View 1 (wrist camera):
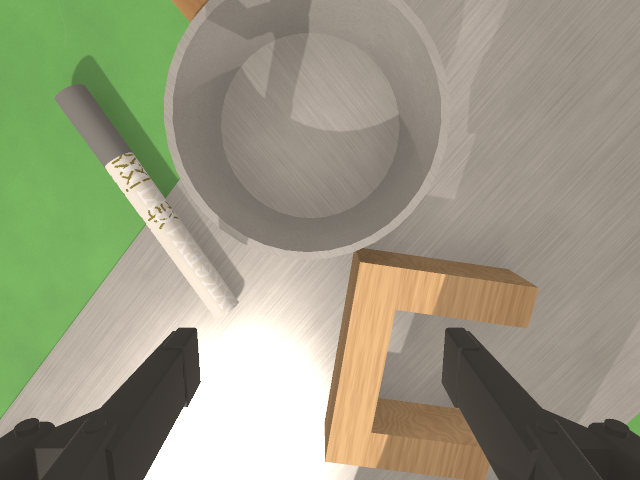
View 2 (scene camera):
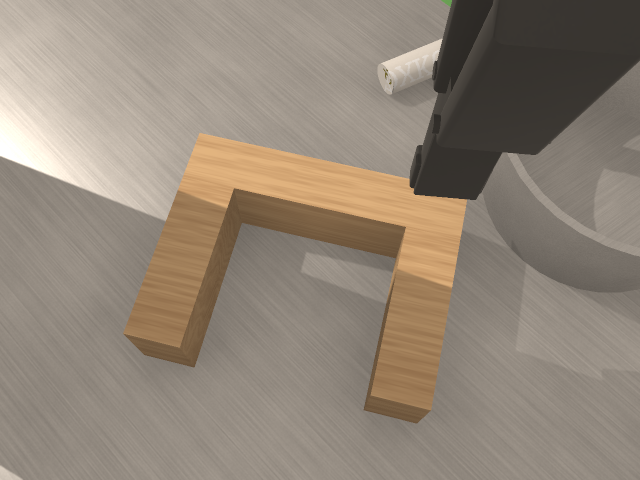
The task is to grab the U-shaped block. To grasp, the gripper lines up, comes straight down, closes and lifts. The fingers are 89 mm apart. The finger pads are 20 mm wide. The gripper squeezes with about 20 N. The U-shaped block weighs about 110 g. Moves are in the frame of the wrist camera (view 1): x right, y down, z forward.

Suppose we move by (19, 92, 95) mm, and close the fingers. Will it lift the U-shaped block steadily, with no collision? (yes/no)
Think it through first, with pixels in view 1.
Open fingertips: (279, 461) and (425, 461)
Their height above the table: 16 mm
Way in: a finger hits the U-shaped block at (446, 468).
Answer: no
